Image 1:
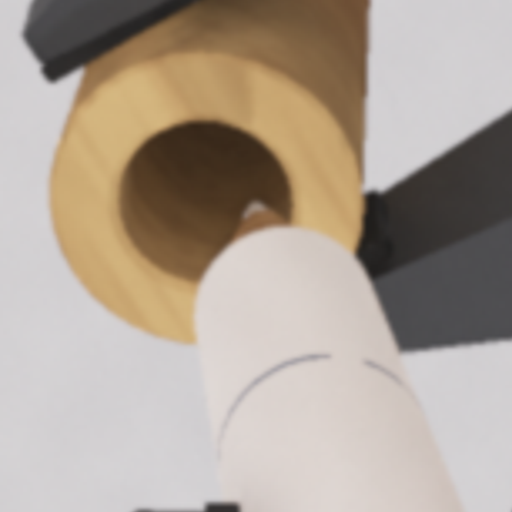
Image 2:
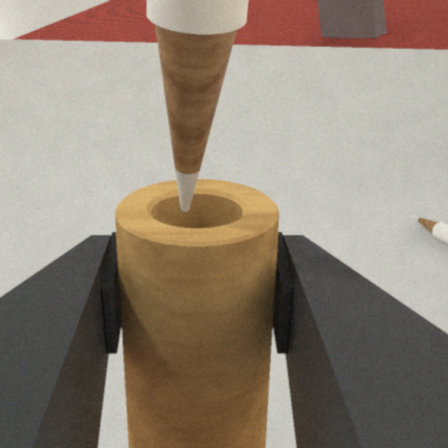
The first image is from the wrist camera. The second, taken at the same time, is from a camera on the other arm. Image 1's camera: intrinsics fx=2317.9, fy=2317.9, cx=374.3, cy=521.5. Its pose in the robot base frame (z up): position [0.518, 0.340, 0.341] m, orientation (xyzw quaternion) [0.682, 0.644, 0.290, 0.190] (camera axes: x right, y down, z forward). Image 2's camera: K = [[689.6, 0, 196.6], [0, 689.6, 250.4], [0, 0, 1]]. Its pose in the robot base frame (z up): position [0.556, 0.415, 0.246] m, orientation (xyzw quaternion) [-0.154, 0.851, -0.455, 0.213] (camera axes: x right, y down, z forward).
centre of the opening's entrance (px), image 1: (205, 206)
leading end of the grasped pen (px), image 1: (255, 210)
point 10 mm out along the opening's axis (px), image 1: (193, 267)
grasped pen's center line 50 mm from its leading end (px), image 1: (330, 473)
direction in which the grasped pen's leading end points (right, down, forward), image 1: [-0.12, -0.37, 0.92]
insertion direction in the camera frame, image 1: [0.01, -0.50, 0.86]
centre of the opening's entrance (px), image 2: (197, 207)
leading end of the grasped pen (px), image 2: (185, 209)
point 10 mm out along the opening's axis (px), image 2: (197, 132)
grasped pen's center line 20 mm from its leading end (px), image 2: (194, 55)
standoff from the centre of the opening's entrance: 1 mm
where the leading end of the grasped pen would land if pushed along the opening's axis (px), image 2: (185, 217)
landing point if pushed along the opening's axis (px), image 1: (256, 204)
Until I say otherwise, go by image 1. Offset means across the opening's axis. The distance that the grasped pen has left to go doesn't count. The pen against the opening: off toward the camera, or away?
toward the camera
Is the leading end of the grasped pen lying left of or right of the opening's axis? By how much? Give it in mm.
right, 3 mm
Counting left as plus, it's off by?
-3 mm
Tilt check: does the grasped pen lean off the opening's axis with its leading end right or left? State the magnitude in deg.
left, 5.8 degrees
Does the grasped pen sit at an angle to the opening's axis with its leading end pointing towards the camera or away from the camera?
away
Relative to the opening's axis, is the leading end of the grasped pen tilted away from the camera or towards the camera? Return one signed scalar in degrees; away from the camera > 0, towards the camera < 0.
9.3
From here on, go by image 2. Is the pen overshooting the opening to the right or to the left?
left
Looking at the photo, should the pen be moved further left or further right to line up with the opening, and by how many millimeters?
Further right, 2 mm
